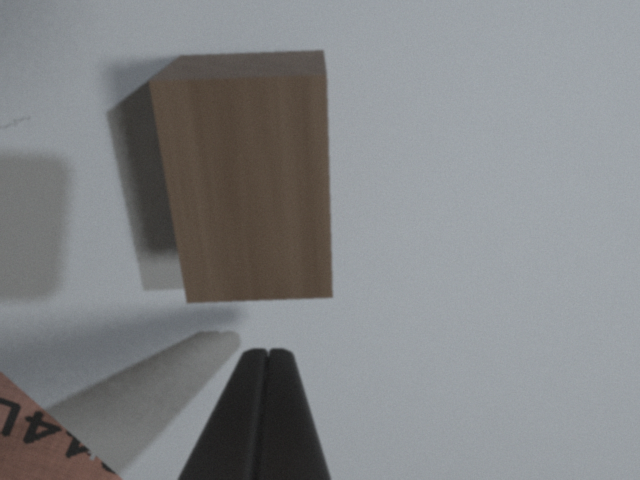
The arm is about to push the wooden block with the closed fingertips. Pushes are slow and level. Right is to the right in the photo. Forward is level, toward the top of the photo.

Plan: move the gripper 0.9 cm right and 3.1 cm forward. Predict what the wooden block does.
It slides, and turns counterclockwise by about 10° (seen from above).

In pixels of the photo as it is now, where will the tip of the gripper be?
(301, 250)

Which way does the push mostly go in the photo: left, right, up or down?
up

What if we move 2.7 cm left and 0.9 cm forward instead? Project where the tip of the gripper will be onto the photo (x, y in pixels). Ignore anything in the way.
(160, 327)
